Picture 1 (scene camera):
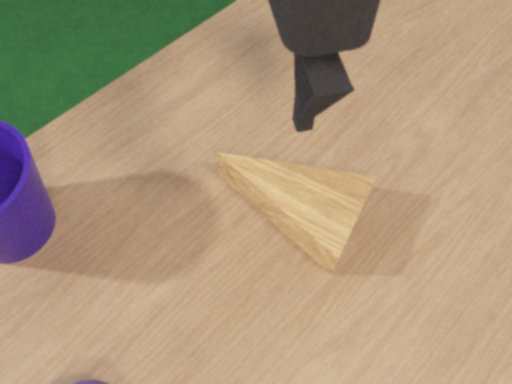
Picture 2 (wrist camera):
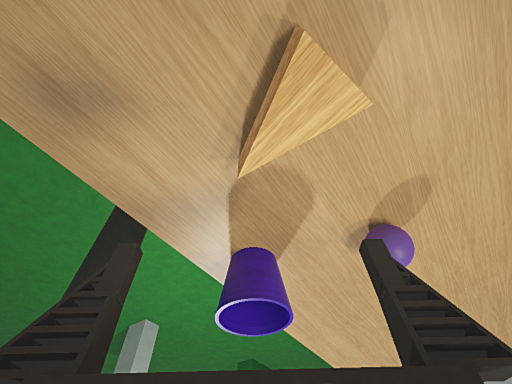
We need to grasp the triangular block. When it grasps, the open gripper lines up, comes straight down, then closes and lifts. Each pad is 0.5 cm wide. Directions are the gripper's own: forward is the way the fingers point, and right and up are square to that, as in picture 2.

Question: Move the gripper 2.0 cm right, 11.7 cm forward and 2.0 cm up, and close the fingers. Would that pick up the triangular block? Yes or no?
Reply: No

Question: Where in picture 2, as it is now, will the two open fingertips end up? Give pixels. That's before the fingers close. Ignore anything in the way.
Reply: (213, 100) and (340, 99)

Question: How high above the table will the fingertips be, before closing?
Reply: 1.0 cm
